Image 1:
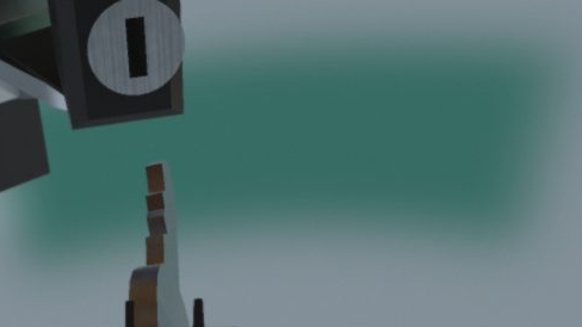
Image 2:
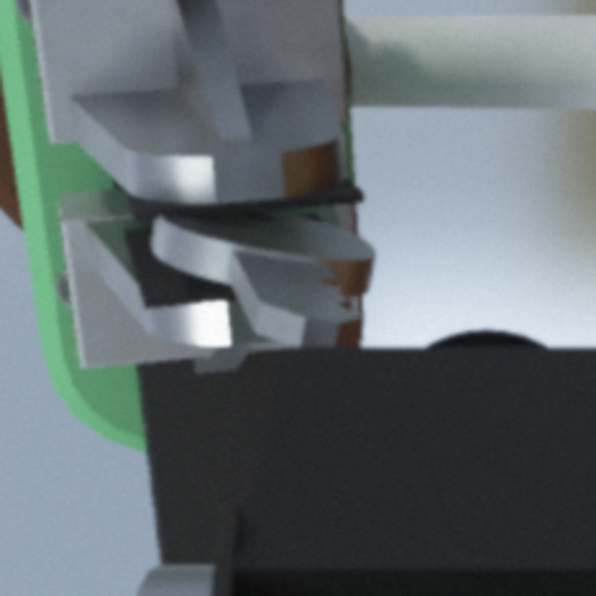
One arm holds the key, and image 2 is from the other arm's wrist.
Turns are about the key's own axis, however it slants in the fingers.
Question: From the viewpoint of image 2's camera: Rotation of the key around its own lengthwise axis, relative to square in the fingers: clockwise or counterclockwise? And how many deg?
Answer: clockwise, 14°
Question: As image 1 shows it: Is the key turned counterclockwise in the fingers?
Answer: yes
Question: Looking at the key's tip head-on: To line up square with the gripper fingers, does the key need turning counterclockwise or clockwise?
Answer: counterclockwise
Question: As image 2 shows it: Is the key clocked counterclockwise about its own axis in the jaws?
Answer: no
